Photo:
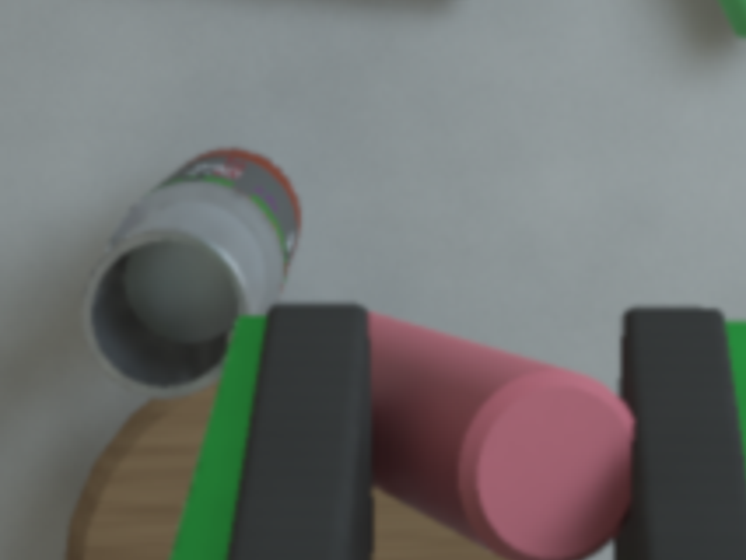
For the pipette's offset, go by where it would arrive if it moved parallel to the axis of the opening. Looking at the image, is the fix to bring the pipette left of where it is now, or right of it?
The fix is to bring it left.
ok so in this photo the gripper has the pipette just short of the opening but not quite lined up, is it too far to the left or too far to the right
too far to the right
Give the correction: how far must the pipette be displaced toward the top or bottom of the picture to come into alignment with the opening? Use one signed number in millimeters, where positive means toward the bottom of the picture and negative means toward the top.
-1 mm
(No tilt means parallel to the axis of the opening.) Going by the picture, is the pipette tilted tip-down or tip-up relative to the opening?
tip-down
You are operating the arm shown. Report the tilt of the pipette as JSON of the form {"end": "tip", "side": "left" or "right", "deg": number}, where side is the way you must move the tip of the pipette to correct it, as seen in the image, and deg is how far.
{"end": "tip", "side": "right", "deg": 17}
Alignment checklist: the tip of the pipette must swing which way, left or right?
right
